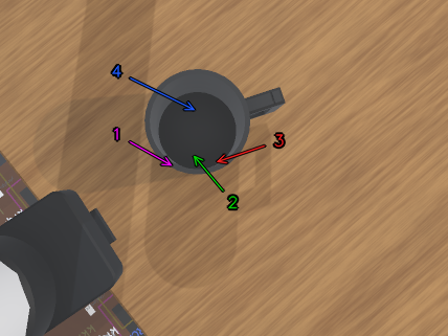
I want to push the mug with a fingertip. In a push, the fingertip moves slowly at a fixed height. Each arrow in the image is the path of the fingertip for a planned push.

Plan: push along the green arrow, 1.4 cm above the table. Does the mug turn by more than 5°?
Yes.
